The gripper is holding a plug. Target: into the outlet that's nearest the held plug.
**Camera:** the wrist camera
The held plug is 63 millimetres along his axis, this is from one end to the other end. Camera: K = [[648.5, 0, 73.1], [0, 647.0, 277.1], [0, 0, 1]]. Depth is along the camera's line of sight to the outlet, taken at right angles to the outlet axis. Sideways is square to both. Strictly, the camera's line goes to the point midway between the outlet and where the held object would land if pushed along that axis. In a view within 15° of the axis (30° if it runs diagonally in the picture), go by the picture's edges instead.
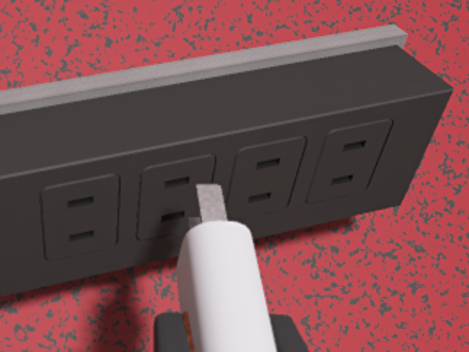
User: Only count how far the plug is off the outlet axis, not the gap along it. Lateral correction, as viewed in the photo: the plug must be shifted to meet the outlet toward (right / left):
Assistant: Left
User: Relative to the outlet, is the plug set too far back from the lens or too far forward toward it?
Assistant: Too far forward toward the lens, 4.3 mm.
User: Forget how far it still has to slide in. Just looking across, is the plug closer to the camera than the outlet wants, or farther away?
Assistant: closer
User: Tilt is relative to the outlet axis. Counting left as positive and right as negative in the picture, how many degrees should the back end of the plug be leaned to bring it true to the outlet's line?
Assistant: -17°
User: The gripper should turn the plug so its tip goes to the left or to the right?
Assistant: So the tip goes to the left.
